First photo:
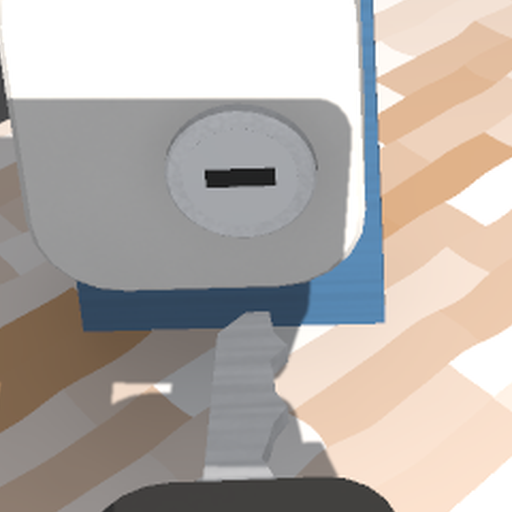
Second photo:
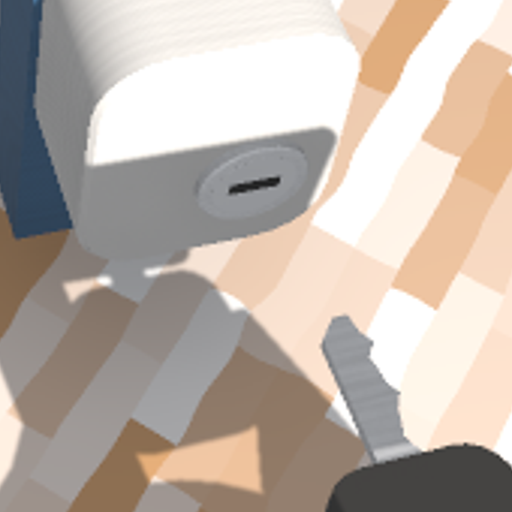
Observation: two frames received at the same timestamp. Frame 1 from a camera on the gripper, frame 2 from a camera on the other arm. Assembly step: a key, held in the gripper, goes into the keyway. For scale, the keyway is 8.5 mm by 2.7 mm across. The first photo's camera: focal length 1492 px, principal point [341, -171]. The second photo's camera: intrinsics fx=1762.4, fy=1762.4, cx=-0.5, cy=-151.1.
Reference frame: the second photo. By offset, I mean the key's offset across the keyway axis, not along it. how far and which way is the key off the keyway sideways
3.6 mm right
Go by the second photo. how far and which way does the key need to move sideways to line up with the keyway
3.6 mm left
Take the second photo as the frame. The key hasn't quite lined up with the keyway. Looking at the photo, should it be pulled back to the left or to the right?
It should be pulled back to the left.
